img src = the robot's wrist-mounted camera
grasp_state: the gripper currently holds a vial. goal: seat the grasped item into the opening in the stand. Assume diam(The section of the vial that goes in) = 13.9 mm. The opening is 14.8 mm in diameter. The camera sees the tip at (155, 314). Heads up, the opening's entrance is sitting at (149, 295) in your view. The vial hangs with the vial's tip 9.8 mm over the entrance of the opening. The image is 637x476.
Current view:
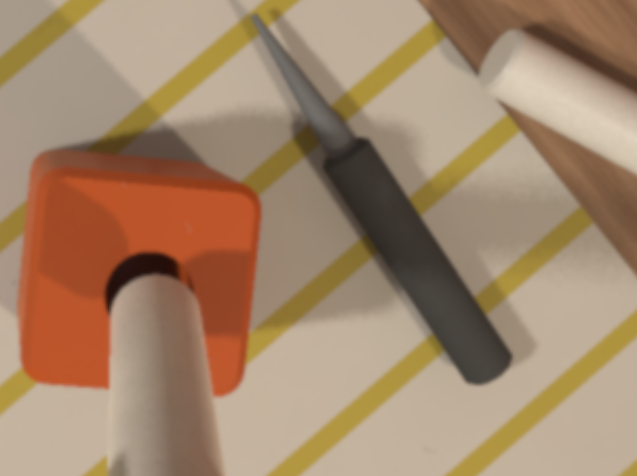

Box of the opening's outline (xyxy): [104, 251, 194, 340]
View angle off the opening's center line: 12.6°
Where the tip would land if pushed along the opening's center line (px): (148, 302)
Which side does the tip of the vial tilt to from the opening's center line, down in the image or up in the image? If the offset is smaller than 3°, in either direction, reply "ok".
Up
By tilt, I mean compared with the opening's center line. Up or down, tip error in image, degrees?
Up 10.9°
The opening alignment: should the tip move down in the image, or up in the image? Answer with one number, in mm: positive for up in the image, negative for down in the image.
1.1
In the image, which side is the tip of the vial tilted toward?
Right
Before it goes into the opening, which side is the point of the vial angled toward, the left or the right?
It's angled toward the right.
